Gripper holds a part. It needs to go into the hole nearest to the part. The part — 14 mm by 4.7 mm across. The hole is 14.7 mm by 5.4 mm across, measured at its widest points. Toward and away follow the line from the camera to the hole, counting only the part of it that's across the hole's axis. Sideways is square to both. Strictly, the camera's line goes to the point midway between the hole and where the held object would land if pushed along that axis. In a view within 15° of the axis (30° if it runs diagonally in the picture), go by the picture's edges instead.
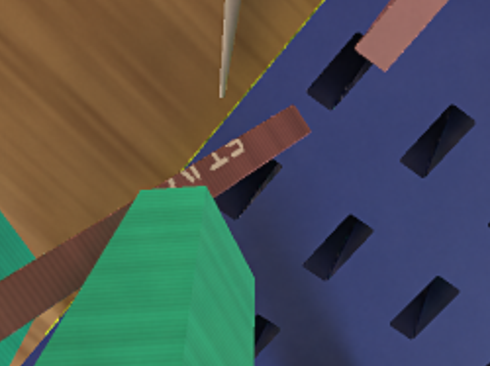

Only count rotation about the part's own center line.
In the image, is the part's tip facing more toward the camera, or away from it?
Away
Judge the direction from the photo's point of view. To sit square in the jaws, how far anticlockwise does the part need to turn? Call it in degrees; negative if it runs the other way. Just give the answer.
-27.5
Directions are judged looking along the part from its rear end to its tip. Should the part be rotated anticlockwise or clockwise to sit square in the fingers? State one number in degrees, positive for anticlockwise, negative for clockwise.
-27.5
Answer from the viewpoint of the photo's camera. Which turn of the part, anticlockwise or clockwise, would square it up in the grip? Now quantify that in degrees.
Clockwise, 27.5°
